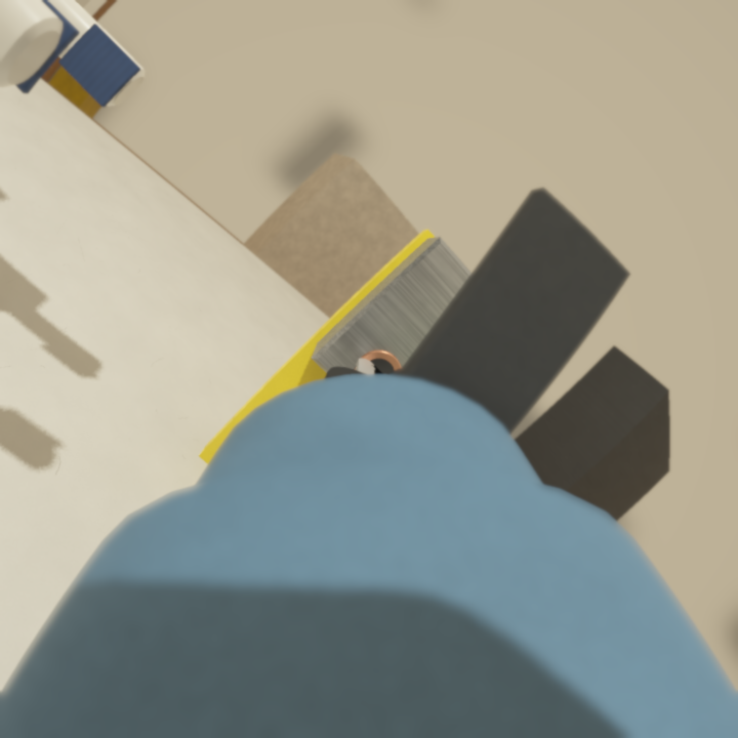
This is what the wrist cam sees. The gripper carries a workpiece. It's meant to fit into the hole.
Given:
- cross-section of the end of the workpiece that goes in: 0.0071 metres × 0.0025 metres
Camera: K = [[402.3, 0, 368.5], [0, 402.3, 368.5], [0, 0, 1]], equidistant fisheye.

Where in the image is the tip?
(366, 362)
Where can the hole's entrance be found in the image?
(378, 373)
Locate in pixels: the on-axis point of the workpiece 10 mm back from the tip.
(365, 370)
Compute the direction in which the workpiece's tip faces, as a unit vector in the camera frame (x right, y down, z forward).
[0.00, -0.32, 0.95]
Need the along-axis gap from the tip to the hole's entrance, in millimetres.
0.2 mm
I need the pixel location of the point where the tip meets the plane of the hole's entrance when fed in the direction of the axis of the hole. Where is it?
(366, 362)
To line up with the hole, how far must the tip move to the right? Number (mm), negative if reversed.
4.3
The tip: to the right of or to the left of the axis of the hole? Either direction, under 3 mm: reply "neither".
left
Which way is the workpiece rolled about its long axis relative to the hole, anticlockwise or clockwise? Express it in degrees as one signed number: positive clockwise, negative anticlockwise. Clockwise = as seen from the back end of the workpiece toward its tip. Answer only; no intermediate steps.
-20
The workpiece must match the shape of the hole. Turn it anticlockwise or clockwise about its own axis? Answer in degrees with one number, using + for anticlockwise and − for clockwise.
-20
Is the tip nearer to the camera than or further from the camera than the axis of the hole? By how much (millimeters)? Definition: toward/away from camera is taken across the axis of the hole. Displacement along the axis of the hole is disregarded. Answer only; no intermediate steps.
nearer, 5.5 mm
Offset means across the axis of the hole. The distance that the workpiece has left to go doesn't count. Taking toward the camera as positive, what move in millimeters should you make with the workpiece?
-5.5 mm
